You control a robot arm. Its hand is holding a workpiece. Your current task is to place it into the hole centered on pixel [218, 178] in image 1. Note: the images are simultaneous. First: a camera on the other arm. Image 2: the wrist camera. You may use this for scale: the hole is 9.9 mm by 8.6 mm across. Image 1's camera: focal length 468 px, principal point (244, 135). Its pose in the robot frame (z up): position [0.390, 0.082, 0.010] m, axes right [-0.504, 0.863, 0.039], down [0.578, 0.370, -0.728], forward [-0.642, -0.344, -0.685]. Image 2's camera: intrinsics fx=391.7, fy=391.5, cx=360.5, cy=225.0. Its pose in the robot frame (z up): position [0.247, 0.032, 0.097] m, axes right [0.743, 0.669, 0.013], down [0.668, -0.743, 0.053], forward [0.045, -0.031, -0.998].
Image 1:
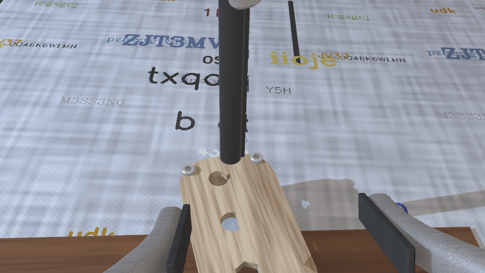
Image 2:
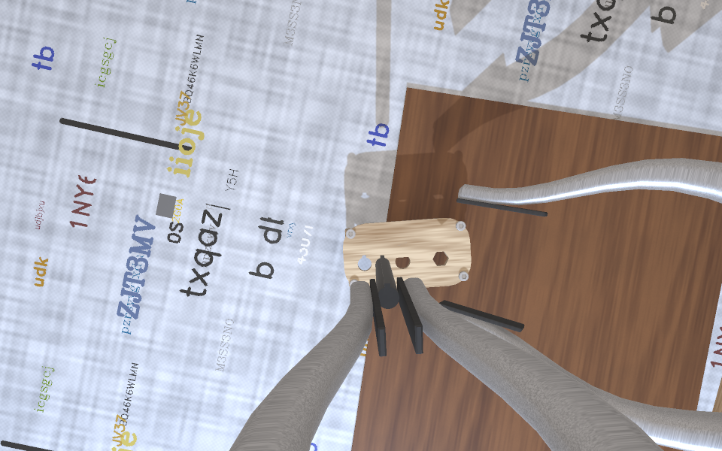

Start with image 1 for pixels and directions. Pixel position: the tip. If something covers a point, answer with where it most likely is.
(230, 157)

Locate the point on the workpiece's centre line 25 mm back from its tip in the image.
(230, 105)

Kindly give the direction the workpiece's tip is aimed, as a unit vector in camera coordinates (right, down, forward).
[-0.03, 0.76, 0.65]

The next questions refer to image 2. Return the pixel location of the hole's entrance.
(364, 264)

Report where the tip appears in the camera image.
(382, 264)

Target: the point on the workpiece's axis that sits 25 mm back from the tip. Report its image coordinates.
(383, 272)

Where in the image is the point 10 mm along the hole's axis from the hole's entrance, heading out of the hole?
(365, 266)

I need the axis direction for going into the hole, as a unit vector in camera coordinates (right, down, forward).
[-0.01, -0.05, 1.00]

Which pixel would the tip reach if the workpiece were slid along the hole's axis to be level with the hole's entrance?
(380, 259)

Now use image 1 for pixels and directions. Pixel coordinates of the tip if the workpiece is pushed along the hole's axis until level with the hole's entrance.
(229, 194)

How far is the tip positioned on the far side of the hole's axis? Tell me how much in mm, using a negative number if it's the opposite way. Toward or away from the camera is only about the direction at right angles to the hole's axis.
-8.8

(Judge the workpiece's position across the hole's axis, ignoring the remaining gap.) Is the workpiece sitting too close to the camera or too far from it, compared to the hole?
Too close

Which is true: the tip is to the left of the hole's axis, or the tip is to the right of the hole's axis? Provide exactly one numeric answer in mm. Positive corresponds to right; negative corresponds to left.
4.8

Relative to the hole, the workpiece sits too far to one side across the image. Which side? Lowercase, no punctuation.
right

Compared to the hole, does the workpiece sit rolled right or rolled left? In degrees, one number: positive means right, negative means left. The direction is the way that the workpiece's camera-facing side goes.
-1

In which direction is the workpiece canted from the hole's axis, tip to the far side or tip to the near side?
Near side

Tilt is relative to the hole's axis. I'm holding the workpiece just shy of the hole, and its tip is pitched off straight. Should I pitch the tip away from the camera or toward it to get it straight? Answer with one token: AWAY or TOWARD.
AWAY
